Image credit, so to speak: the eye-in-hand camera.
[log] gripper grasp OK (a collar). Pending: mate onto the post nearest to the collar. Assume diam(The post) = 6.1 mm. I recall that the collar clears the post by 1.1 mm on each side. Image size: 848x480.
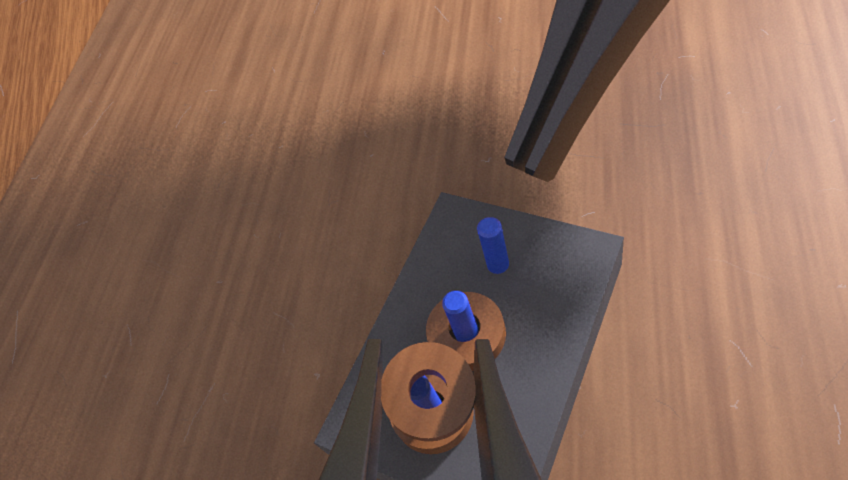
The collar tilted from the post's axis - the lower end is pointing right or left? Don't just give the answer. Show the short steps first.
Lower end at [429, 393]
10 mm back along its center line: [426, 383]
If it were straight, that would be at [419, 377]
The difference has a component of 6.5 px right
At about 4.81 px/mm, that's 6.5 / 4.81 = 1.4 mm
Its upper end leans asin(1.4 / 10) = 8° that way, so its lower end points left
Answer: Left
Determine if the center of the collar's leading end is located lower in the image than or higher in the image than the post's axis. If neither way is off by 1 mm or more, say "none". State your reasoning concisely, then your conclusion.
Lower end at [429, 393], post at [415, 385]
Gap along the axis ≈ 2.0 mm
Pushed straight on, it lands at [431, 396]
Its miss has a component of 12.4 px down in the image
Scale that way ≈ 4.37 px/mm
Offset = 12.4 / 4.37 = 2.8 mm
Answer: Lower
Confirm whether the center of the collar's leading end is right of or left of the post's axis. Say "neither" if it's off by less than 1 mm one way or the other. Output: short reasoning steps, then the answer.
Lower end at [429, 393], post at [415, 385]
Gap along the axis ≈ 2.0 mm
Pushed straight on, it lands at [431, 396]
Its miss has a component of 15.5 px right
Scale that way ≈ 4.43 px/mm
Offset = 15.5 / 4.43 = 3.5 mm
Answer: Right
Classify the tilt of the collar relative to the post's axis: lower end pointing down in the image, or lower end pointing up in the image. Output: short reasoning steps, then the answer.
Lower end at [429, 393]
10 mm back along its center line: [426, 383]
If it were straight, that would be at [419, 377]
The difference has a component of 6.5 px down in the image
At about 4.7 px/mm, that's 6.5 / 4.7 = 1.4 mm
Its upper end leans asin(1.4 / 10) = 8° that way, so its lower end points up in the image
Answer: Up
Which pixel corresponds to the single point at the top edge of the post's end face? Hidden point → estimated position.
[415, 375]
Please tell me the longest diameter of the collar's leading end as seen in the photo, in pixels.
93 px
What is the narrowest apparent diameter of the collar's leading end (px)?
91 px
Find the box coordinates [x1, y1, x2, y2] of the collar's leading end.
[383, 348, 475, 441]
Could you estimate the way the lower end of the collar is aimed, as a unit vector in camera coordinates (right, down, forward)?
[0.08, 0.41, 0.91]
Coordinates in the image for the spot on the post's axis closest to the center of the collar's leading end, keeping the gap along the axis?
[413, 382]
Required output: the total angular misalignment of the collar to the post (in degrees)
11°
